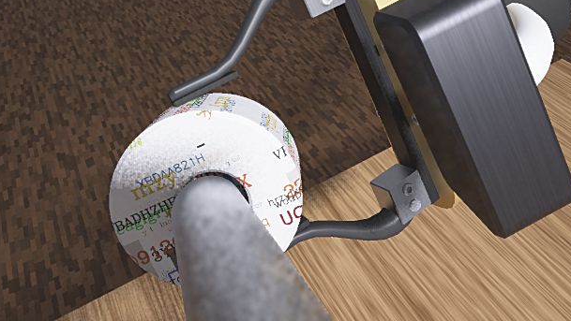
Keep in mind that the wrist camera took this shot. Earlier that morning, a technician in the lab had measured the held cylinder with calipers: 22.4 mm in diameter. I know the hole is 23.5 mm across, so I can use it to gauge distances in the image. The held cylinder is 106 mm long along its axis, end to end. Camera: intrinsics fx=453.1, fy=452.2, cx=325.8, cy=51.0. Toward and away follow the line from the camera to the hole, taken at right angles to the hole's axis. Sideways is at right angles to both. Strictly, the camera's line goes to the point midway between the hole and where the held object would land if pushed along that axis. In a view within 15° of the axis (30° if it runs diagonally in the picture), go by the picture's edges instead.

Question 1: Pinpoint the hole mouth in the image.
(212, 207)
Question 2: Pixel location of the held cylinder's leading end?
(208, 211)
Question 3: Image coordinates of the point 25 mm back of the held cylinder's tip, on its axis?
(219, 238)
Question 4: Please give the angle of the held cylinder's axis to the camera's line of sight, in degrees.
18.2
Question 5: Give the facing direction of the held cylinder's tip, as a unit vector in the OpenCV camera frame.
[-0.36, 0.03, 0.93]
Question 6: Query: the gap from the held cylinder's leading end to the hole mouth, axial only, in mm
4
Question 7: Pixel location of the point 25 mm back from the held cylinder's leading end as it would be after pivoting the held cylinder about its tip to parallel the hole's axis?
(191, 256)
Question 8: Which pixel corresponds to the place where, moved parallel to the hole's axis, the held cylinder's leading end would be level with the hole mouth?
(210, 205)
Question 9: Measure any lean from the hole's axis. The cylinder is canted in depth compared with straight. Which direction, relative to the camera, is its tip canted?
Away from the camera
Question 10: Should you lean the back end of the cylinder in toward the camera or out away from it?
away
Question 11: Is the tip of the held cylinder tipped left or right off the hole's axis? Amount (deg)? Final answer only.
12.4° left
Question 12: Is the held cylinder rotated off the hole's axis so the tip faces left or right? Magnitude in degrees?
12.4° left
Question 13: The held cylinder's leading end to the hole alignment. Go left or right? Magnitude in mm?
1 mm right
